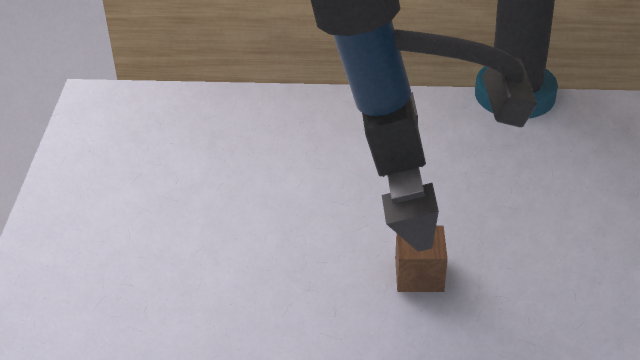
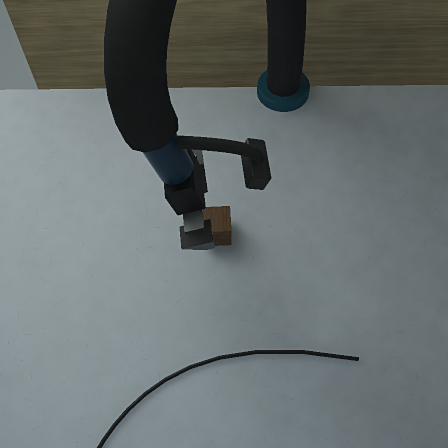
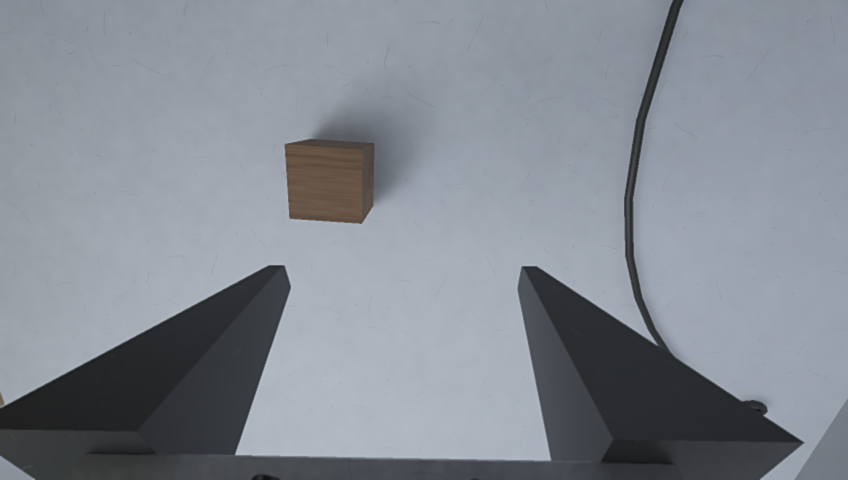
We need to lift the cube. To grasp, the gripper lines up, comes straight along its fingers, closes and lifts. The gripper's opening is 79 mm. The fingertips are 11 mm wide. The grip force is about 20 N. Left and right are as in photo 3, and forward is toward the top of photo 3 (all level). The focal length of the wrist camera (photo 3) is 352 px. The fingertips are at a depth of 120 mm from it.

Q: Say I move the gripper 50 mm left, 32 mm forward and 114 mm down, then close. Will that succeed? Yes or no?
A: Yes

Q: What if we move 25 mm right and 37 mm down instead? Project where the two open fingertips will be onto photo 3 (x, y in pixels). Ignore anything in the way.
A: (375, 240) and (556, 240)

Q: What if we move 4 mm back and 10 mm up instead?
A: (278, 300) and (525, 302)

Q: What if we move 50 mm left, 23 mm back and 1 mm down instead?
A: (163, 330) and (374, 332)
